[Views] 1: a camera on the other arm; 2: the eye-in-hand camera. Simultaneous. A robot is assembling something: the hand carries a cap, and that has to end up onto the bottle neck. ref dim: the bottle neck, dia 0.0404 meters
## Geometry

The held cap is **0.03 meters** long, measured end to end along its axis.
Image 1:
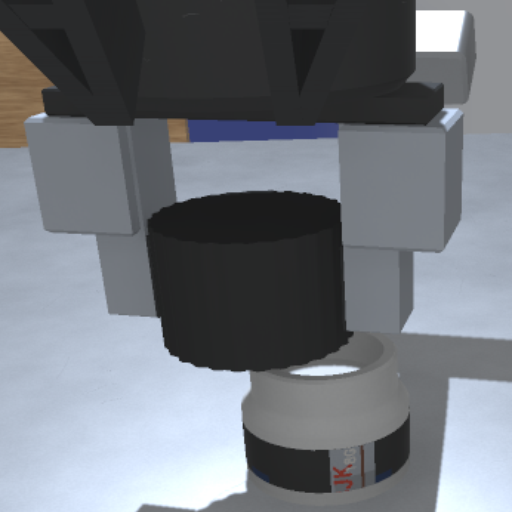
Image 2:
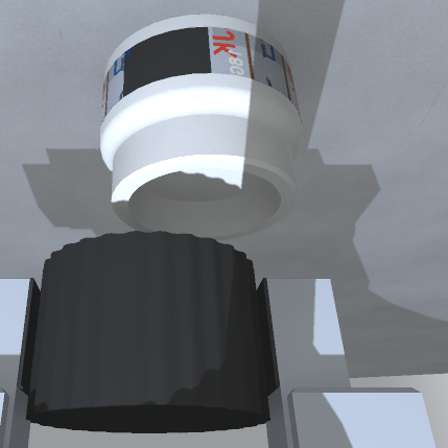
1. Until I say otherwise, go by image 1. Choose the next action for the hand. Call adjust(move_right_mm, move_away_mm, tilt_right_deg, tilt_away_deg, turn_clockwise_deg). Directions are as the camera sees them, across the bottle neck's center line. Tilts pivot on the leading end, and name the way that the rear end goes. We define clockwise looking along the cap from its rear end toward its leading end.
adjust(16.1, 9.8, 0, 0, 0)

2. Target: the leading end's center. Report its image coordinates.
(259, 333)

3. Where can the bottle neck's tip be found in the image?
(322, 350)

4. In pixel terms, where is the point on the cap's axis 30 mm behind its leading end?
(249, 216)

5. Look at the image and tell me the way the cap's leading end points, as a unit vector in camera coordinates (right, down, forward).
[0.02, 0.88, 0.47]

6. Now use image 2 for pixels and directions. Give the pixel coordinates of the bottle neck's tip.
(203, 206)

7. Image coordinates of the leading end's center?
(148, 273)

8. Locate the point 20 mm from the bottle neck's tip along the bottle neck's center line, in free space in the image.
(209, 297)

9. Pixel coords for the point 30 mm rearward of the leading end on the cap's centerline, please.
(148, 419)

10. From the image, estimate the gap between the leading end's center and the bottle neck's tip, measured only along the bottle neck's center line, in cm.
1.0 cm

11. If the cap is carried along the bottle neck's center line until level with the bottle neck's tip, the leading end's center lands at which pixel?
(148, 234)

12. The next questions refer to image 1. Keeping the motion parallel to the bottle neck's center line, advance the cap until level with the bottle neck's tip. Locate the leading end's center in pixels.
(263, 368)
